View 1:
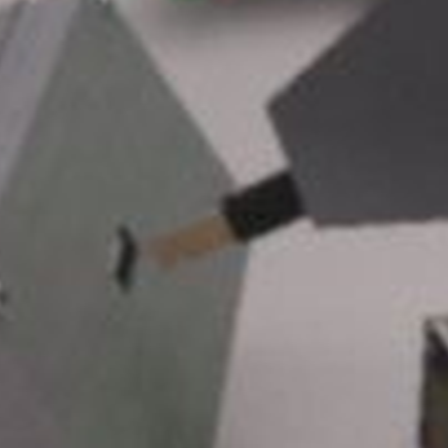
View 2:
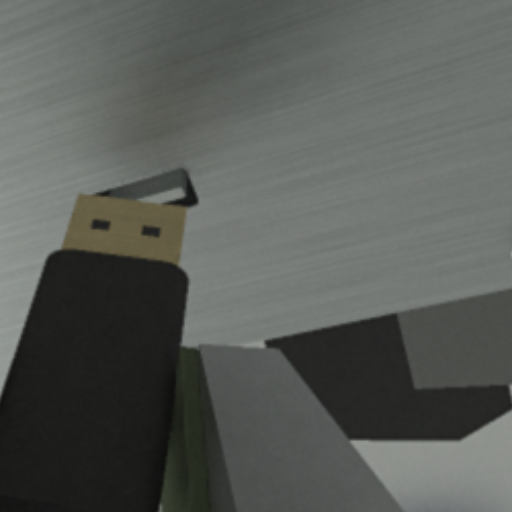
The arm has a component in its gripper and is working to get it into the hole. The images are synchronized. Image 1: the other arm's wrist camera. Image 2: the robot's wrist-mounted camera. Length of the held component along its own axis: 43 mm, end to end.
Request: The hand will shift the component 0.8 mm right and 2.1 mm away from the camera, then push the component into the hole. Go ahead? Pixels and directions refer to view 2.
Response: No. Twist the component 26.4° counterclockwise, as seen from its rear end. Then make that move, and slide it straight in.
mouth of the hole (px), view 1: (123, 257)
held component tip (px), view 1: (170, 251)
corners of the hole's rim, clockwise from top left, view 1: (120, 221), (139, 248), (126, 294), (106, 266)
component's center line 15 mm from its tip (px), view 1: (259, 209)
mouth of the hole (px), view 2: (141, 200)
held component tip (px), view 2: (130, 216)
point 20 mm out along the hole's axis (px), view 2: (119, 308)
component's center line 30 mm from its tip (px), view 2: (87, 408)
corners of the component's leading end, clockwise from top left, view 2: (78, 192), (187, 205), (182, 240), (76, 226)
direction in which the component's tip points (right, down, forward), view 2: [0.18, -0.64, 0.74]
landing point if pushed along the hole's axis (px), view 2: (137, 184)
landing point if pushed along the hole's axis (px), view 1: (131, 270)

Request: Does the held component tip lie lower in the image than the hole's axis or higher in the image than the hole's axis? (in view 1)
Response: lower
